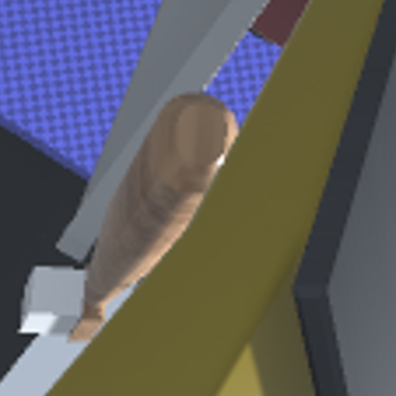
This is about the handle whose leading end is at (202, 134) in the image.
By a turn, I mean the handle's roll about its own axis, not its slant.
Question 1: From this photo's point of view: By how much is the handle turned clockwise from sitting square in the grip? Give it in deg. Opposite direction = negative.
-27
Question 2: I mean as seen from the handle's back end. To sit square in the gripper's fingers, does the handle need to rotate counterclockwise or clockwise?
counterclockwise
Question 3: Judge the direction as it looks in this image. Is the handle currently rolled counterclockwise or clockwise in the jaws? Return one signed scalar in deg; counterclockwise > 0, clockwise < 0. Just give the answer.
+27
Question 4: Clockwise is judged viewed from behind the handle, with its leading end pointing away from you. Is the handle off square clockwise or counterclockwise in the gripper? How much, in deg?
27° clockwise
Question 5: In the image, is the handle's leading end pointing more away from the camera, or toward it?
toward
